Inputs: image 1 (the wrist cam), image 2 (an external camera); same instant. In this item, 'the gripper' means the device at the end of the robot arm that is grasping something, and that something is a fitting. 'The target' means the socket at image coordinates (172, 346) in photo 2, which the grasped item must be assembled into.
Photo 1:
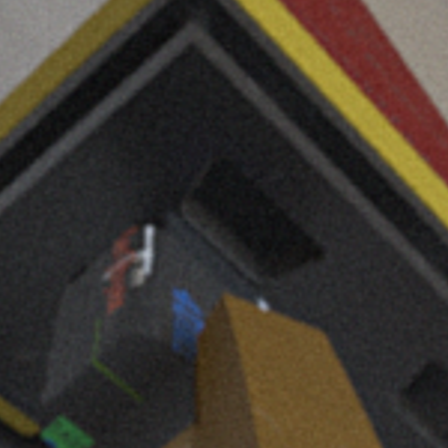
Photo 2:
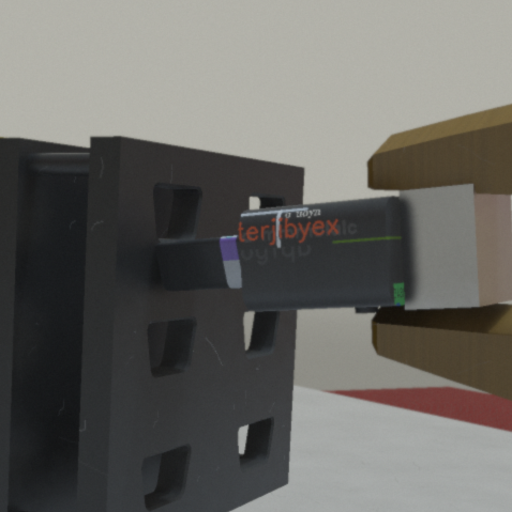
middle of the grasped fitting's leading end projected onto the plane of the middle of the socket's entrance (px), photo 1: (196, 269)
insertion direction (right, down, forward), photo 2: [-0.84, -0.07, 0.54]
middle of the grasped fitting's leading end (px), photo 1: (196, 274)
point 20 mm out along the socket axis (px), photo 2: (255, 354)
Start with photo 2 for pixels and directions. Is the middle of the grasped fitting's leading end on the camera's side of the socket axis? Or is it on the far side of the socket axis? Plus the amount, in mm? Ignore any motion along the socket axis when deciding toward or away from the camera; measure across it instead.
camera's side, 1.1 mm
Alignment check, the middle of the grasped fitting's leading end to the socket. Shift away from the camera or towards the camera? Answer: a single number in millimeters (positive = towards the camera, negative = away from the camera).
-1.1
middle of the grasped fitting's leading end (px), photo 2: (182, 266)
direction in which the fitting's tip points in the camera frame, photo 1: [-0.04, -0.56, 0.83]
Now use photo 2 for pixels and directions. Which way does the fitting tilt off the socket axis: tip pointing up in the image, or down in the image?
down
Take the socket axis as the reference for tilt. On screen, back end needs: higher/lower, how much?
Lower, 5.8°
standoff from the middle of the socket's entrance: 1.5 mm
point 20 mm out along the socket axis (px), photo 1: (110, 404)
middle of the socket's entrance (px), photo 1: (118, 328)
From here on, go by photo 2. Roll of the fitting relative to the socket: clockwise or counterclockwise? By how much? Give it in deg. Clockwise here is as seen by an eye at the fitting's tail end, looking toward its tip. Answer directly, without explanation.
counterclockwise, 1.0°
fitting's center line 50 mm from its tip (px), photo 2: (401, 250)
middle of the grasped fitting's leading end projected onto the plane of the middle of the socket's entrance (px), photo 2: (176, 265)
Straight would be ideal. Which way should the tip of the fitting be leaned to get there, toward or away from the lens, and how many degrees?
Toward the lens, 4.8°
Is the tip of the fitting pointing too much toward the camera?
No
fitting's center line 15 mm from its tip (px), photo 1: (197, 319)
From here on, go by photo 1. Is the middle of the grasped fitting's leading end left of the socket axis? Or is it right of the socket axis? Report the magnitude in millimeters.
right, 12.5 mm
